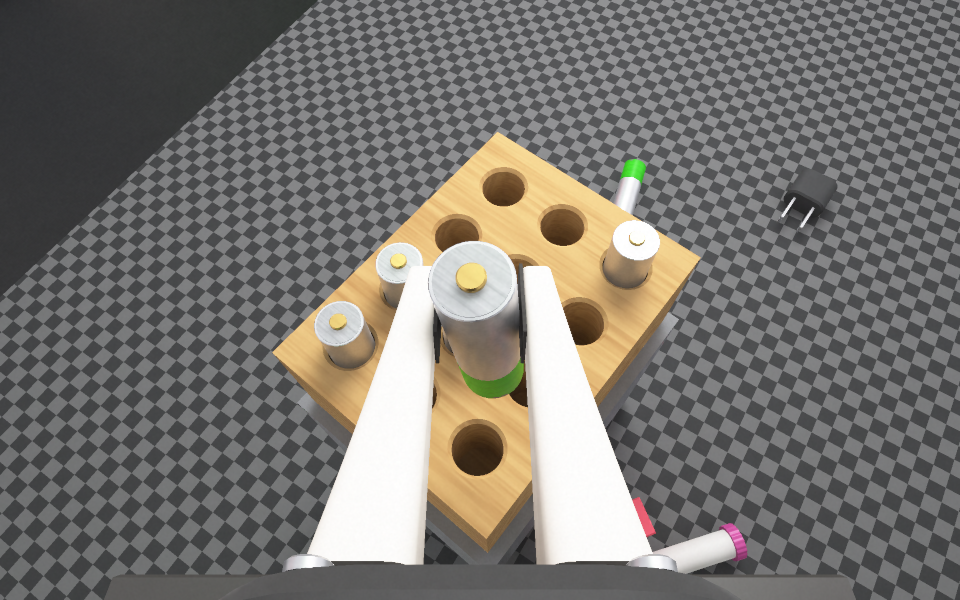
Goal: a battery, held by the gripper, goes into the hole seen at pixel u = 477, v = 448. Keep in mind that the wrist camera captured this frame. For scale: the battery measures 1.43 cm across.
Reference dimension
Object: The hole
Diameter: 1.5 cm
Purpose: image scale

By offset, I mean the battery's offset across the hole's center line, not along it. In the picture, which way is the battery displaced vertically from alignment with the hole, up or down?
Up

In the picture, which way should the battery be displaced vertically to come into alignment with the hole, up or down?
Down

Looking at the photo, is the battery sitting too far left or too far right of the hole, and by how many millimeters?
Too far right, 4.5 mm

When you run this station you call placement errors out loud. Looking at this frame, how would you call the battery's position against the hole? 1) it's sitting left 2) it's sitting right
2

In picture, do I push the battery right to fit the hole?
No

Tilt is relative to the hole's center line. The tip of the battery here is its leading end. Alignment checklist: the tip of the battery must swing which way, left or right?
left

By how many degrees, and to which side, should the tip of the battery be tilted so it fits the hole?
4° to the left

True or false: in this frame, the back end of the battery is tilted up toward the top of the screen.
False

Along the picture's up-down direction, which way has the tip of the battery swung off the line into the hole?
Upward
